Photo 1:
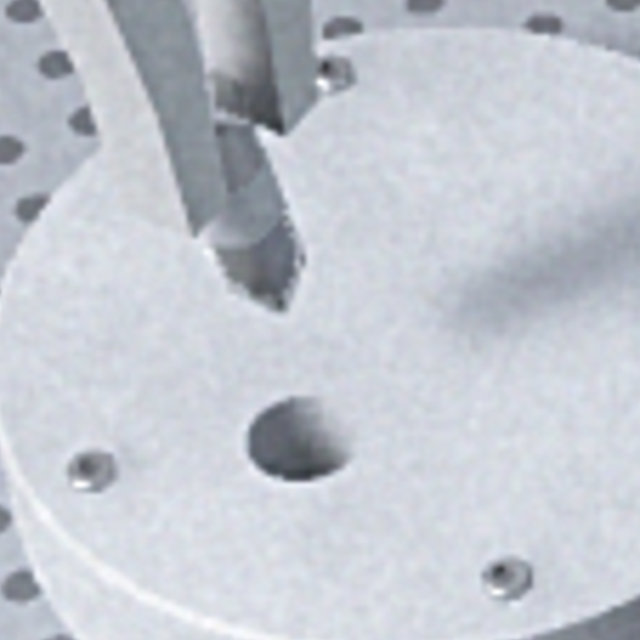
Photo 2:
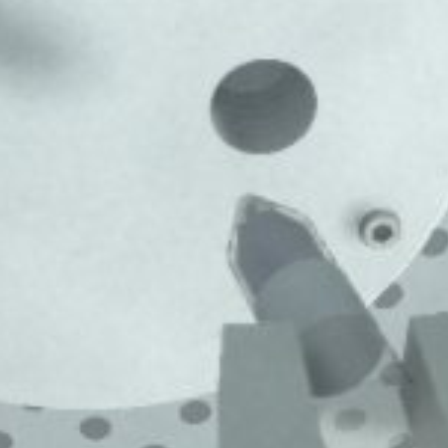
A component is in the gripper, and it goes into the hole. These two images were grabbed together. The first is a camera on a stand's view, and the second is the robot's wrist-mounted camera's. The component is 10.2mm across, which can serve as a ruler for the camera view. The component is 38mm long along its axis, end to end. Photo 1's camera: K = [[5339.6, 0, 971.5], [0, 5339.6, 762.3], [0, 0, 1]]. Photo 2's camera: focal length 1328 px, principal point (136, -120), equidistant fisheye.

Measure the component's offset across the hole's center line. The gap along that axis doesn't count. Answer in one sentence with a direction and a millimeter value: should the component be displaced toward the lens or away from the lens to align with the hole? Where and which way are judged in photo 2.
It should be displaced 2.3 mm toward the lens.
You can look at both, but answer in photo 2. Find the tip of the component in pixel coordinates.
(246, 203)
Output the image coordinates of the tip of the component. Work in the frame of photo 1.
(280, 306)
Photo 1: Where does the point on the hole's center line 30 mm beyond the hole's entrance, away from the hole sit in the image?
(271, 256)
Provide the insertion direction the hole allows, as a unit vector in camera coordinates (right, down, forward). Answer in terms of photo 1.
[0.02, 0.62, 0.78]
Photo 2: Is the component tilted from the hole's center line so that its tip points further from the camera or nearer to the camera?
nearer
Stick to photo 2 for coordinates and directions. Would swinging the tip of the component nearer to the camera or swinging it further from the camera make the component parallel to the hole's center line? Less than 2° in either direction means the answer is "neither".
further
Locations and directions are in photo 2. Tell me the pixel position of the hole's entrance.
(263, 107)
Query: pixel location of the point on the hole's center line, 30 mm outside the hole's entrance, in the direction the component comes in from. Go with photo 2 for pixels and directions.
(299, 241)
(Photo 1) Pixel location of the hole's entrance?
(303, 438)
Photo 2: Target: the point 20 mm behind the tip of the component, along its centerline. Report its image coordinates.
(305, 305)
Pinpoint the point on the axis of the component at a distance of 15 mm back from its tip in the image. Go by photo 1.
(248, 230)
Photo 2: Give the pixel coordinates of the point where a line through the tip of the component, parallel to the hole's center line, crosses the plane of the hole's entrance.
(231, 132)
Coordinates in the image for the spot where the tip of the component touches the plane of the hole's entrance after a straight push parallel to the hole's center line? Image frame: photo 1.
(298, 406)
